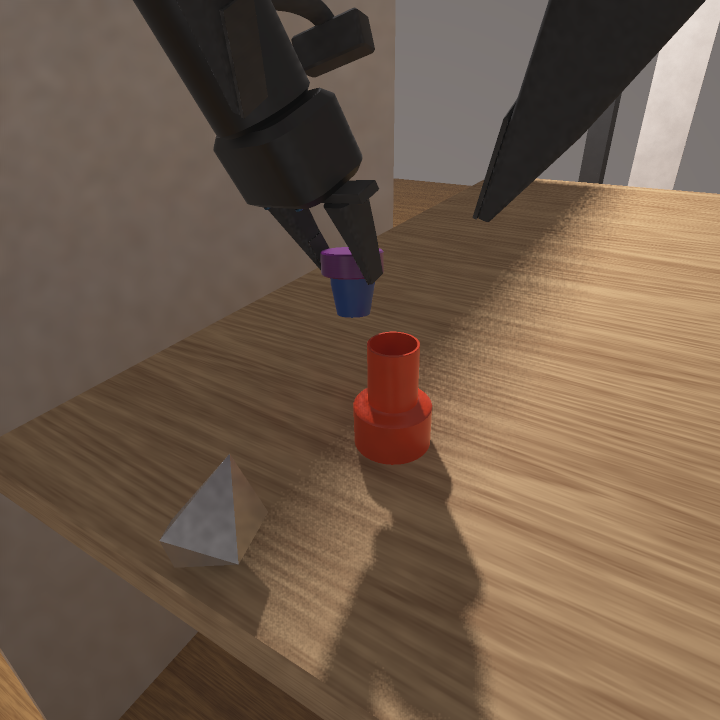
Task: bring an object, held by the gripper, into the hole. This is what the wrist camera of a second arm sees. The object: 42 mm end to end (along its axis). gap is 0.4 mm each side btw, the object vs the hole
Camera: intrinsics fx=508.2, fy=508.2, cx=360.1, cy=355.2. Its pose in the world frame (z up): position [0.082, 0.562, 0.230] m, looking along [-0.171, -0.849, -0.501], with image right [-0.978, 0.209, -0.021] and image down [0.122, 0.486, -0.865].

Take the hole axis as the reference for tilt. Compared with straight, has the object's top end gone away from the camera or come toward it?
Away
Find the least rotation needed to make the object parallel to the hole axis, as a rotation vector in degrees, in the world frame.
[-11, 2, 0]
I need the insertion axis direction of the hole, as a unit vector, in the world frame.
[0.00, 0.00, -1.00]
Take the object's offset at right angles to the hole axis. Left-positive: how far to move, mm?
-25.7 mm
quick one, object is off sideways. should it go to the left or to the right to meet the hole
to the right
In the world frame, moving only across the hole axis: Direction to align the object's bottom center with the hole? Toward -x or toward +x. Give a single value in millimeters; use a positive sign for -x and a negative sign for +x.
18.3
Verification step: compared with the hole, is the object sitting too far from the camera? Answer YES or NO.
YES
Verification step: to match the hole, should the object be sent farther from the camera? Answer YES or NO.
NO
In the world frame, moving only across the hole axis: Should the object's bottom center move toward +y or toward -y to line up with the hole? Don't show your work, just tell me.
+y
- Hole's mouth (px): (393,343)
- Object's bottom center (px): (353,313)
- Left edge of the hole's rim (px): (369,343)
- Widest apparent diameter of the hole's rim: 48 px
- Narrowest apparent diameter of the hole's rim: 23 px
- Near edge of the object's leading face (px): (353,317)
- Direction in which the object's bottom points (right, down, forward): [0.02, 0.95, 0.33]
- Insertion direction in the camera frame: [0.02, 0.87, 0.50]
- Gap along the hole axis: 6.9 mm
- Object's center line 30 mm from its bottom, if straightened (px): (352,271)
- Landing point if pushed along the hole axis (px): (353,322)
